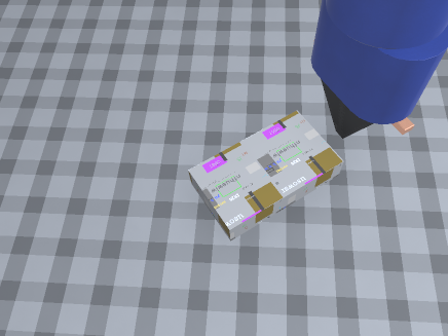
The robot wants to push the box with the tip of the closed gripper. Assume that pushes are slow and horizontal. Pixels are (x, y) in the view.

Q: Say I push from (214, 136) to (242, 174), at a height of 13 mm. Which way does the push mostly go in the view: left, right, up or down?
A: down

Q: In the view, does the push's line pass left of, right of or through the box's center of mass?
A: Left of it

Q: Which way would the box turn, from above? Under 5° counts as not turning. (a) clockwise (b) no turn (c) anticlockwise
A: c
